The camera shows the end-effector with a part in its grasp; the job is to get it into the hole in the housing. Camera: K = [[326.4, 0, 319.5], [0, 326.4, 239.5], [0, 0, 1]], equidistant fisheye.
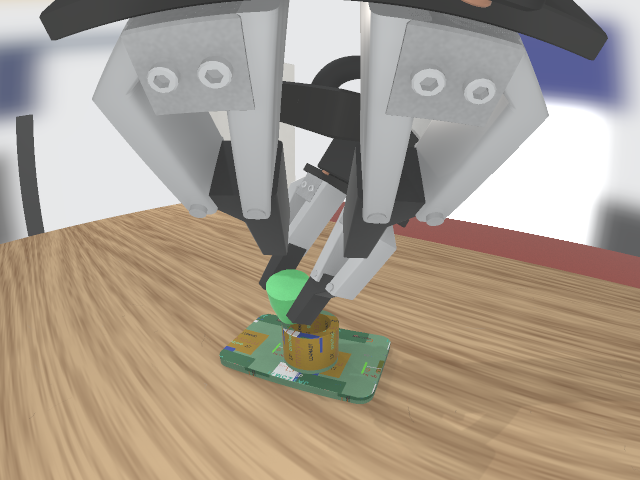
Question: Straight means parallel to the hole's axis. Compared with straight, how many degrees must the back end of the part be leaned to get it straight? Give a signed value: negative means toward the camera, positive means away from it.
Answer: +19°

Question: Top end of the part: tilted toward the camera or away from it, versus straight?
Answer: Toward

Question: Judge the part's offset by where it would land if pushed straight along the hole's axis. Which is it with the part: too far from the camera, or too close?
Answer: Too far from the camera, 7 mm.

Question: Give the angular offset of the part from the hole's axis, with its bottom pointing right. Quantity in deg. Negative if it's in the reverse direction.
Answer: 3

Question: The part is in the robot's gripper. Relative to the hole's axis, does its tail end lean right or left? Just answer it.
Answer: left
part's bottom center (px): [292, 312]
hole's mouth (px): [310, 322]
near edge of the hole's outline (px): [311, 333]
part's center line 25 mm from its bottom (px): [288, 288]
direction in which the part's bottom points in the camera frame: [0.04, 0.81, 0.58]
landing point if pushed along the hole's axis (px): [292, 317]
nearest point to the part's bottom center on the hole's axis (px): [310, 317]
